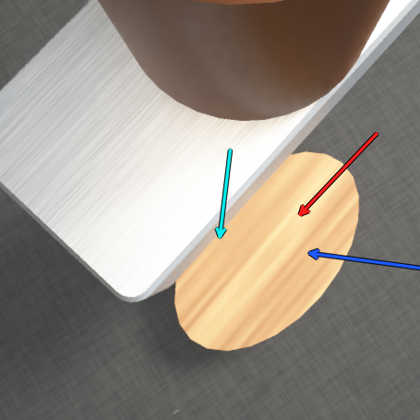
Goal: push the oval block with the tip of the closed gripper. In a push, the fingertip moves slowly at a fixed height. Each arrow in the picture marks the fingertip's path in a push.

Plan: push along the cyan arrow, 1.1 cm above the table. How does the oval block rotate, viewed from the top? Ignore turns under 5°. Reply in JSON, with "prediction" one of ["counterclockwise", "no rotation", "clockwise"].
{"prediction": "counterclockwise"}
